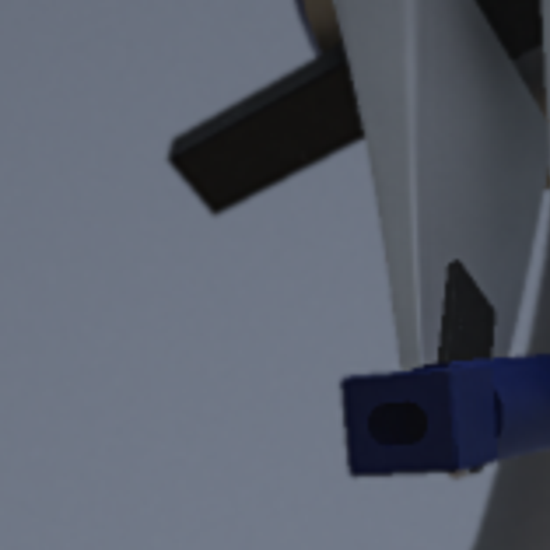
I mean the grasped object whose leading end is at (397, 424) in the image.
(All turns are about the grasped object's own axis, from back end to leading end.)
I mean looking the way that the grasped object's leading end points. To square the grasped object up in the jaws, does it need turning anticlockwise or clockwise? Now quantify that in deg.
clockwise, 16°

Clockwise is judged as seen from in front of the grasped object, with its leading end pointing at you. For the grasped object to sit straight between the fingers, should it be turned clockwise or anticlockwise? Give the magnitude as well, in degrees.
anticlockwise, 16°
